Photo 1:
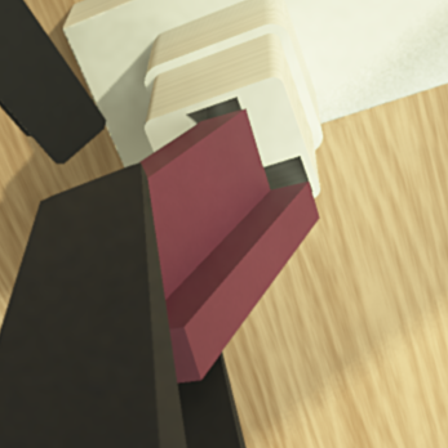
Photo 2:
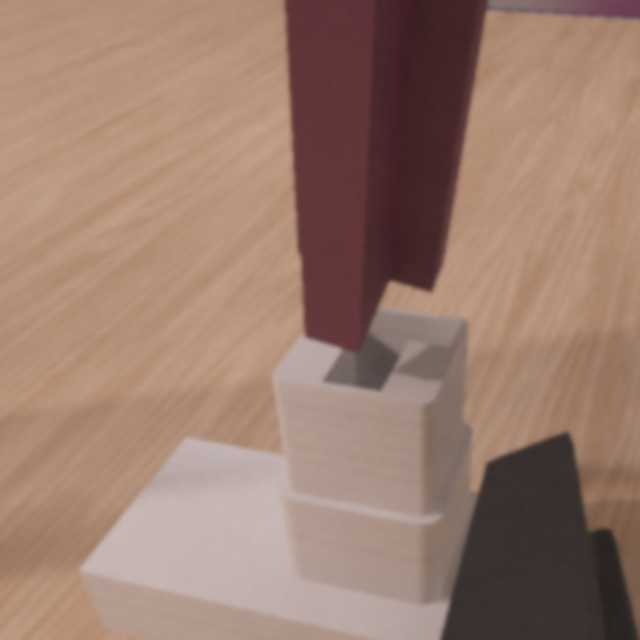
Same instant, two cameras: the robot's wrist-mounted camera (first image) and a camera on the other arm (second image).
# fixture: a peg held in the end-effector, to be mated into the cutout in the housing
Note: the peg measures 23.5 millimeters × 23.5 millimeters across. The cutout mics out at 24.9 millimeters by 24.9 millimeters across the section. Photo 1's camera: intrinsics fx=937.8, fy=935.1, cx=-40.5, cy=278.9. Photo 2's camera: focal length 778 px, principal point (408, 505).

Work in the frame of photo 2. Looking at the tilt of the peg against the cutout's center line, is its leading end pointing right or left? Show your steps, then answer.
Leading end at (355, 292)
30 mm back along its center line: (361, 128)
If it were straight, that would be at (343, 91)
The difference has a component of 16.2 px right
At about 7.55 px/mm, that's 16.2 / 7.55 = 2.1 mm
Its rear end leans asin(2.1 / 30) = 4° that way, so its leading end points left
Answer: left
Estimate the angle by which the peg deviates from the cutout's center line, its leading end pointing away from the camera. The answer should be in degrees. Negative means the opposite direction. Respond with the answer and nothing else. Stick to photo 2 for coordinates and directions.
19
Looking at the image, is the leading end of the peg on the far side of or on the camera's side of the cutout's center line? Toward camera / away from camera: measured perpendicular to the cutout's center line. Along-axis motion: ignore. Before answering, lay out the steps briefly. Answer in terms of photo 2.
Photo 2: leading end at (355, 292), cutout at (374, 347)
Photo 1: leading end at (240, 173), cutout at (231, 159)
Let g be the gap along the axis, d the offset away from photo 2's camera, and s the offset to the right in photo 2
s ≈ -2.7 mm
In photo 2 it looks 8.8 mm out along the axis: 0.85 g + 0.52 d + 0.01 s = 8.8
In photo 1 it looks 1.7 mm across the axis (right is positive): 0.64 d - 0.77 s = 1.7
Solving: g = 10.7 mm, d = -0.6 mm
Answer: camera's side
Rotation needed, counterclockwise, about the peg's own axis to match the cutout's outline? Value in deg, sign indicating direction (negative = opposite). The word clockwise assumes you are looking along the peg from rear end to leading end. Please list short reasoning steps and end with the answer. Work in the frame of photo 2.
Across its leading end, its midline runs from (287, 272) to (424, 313)
Matched to the cutout, that would run from (287, 272) to (424, 313)
So it's rolled about 0°
Answer: 0
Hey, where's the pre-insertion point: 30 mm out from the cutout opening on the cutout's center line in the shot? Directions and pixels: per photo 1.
(230, 235)
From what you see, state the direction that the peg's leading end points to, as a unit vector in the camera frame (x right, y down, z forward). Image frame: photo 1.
[0.51, -0.34, 0.79]
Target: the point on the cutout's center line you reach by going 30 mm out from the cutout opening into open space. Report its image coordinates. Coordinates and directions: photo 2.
(367, 169)
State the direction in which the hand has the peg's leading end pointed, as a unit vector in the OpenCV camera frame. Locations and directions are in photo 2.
[-0.09, 0.47, 0.88]
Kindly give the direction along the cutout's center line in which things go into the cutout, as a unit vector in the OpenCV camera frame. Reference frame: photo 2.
[0.01, 0.73, 0.68]
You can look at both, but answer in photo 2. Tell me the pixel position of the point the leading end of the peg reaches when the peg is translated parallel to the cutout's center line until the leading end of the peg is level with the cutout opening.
(359, 350)
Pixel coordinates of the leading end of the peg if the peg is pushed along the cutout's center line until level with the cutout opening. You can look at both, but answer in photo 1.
(240, 149)
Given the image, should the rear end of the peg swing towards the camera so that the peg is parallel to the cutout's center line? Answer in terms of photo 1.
no
